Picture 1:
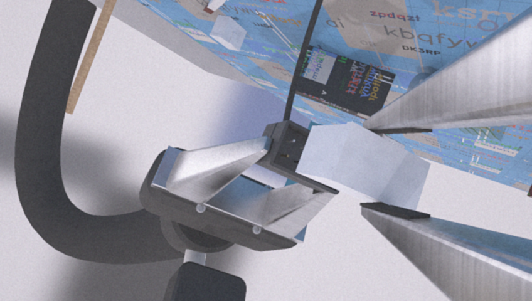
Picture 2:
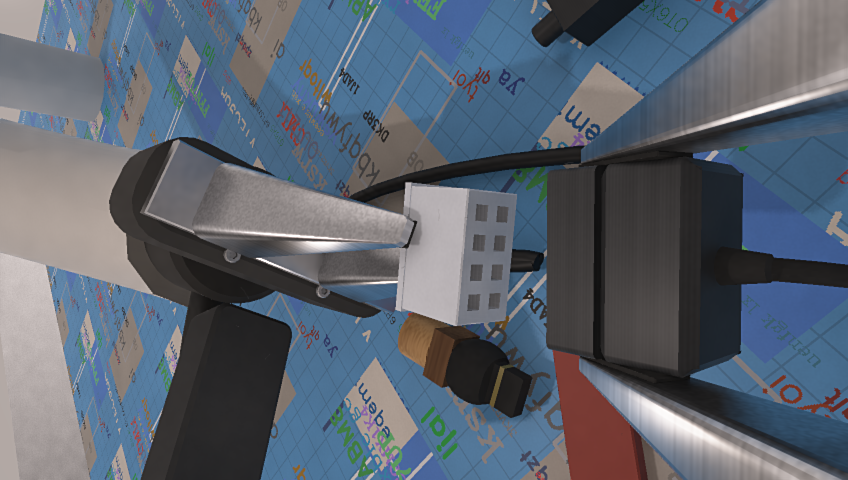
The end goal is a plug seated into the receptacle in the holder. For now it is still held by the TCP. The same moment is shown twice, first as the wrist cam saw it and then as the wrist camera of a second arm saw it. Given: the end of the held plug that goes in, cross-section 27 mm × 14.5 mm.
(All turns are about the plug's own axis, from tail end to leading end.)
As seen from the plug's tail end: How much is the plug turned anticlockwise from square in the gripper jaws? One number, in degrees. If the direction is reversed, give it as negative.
-21
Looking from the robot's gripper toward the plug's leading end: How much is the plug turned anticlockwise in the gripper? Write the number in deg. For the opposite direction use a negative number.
-21
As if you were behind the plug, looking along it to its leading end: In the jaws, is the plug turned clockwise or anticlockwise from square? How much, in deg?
clockwise, 21°
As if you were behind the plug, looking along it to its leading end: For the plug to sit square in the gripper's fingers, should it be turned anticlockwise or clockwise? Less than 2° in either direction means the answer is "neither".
anticlockwise
